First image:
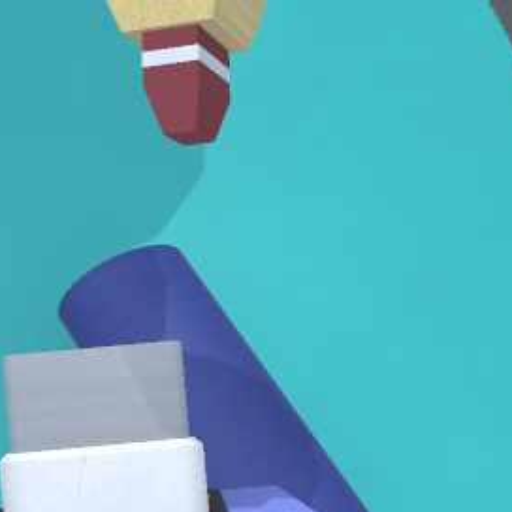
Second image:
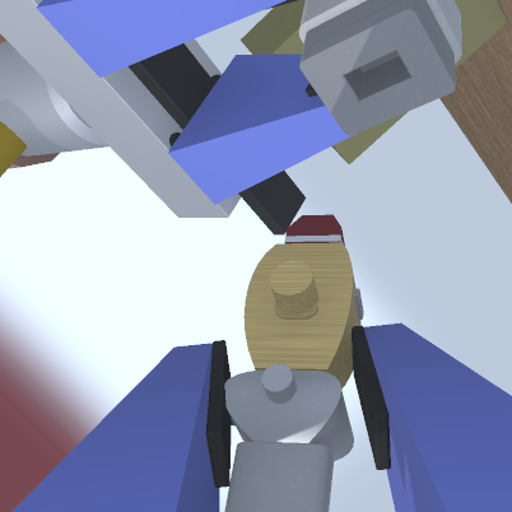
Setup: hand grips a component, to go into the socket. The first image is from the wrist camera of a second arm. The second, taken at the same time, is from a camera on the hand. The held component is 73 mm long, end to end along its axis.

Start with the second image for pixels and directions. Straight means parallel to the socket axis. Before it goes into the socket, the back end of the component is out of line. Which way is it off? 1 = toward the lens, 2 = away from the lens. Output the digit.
2

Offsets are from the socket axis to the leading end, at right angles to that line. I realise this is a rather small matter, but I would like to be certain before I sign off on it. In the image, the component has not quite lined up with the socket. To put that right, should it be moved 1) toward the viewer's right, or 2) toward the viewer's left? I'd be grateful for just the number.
1

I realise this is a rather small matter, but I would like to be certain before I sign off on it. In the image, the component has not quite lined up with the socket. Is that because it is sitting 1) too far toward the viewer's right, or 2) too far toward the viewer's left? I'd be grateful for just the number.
2

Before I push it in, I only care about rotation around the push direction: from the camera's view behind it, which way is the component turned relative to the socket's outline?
Clockwise

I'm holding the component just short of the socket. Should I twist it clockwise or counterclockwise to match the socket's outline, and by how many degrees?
Counterclockwise, 23 degrees.

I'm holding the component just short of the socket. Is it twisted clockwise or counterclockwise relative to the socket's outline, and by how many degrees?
Clockwise, 23 degrees.

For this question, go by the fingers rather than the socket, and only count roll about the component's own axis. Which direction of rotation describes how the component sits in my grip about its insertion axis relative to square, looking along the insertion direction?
Counterclockwise

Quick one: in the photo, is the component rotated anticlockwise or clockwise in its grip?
It's rotated anticlockwise in its grip.

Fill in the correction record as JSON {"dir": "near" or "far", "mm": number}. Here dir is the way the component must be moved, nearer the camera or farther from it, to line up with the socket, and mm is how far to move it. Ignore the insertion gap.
{"dir": "near", "mm": 21.0}

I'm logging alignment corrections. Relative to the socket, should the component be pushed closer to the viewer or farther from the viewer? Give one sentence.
It should be pushed closer to the viewer.

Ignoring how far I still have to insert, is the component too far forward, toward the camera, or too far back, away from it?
It's too far back.
